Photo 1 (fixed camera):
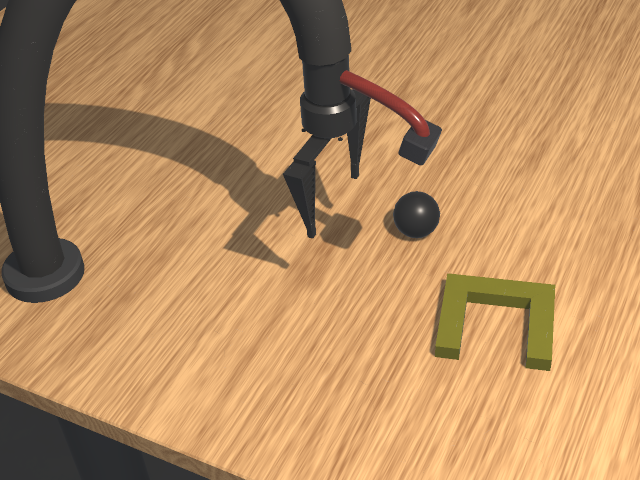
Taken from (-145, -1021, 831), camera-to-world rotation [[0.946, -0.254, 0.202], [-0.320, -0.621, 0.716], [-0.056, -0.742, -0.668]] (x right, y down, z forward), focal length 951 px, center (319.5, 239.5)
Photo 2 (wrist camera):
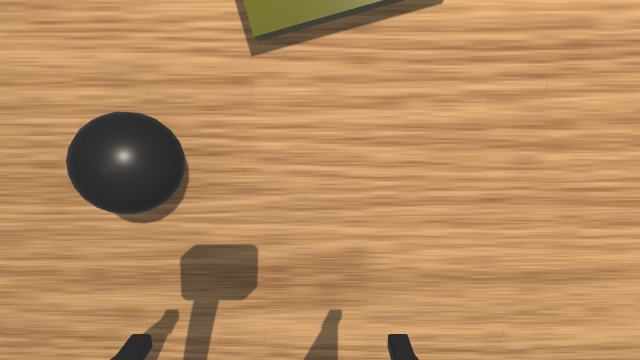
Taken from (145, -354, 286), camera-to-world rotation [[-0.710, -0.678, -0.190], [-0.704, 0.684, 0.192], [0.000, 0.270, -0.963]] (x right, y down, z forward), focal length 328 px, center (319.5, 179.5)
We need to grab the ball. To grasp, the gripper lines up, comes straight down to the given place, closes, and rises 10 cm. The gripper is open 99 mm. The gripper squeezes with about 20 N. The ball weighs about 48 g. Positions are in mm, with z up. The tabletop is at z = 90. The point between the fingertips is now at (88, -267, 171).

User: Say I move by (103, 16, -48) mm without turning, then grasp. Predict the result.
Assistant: It's held firmly, and lifts cleanly.

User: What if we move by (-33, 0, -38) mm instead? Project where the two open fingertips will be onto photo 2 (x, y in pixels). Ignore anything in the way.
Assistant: (234, 324) and (414, 324)

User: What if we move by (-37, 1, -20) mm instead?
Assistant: (230, 354) and (428, 354)
